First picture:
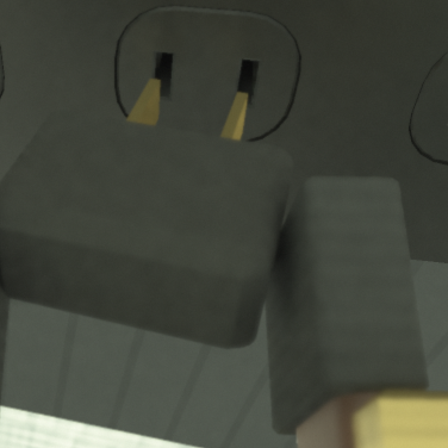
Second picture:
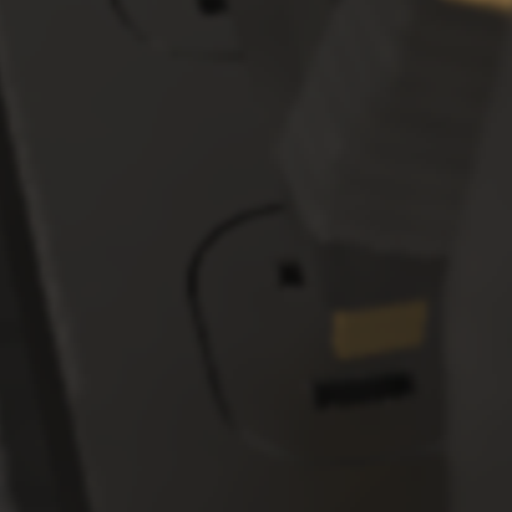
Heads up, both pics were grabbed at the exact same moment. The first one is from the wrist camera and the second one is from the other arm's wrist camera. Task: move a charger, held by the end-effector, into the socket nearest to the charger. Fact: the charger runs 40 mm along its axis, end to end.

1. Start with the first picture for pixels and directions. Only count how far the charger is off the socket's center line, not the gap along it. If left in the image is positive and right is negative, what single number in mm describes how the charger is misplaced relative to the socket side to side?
+0.7 mm
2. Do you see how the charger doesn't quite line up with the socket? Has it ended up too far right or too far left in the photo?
It's ended up too far left.
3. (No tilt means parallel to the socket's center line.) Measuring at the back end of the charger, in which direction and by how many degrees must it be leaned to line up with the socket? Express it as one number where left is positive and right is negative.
-9°
